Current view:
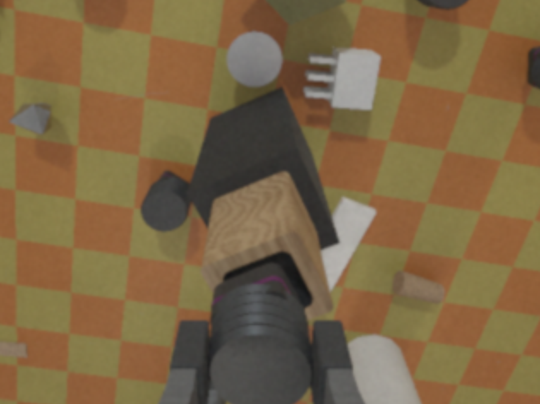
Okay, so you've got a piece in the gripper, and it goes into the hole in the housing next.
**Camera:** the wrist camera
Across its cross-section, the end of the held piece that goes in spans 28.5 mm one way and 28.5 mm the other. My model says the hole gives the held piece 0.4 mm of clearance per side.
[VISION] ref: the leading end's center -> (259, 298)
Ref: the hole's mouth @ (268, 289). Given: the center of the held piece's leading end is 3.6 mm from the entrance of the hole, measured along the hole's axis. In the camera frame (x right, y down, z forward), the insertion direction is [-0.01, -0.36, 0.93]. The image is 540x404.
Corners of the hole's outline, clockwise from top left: (218, 274), (288, 247), (316, 304), (250, 328)
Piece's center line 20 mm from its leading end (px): (260, 338)
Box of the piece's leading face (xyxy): [212, 260, 305, 334]
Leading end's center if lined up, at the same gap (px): (268, 295)
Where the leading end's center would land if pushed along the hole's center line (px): (259, 292)

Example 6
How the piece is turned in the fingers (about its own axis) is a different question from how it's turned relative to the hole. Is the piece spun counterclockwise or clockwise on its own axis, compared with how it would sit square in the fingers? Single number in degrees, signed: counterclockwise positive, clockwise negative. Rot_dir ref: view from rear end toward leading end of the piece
+26

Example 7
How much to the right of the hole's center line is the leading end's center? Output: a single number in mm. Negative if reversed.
-3.6

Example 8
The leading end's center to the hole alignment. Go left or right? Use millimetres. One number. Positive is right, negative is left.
+3.6

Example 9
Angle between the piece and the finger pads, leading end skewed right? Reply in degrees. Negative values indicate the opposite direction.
0

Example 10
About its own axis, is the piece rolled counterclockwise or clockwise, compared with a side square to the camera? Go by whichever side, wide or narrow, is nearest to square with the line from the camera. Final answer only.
Counterclockwise

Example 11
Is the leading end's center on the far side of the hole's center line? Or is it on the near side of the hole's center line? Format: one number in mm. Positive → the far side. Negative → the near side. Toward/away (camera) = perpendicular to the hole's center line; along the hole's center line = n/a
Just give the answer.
+1.3
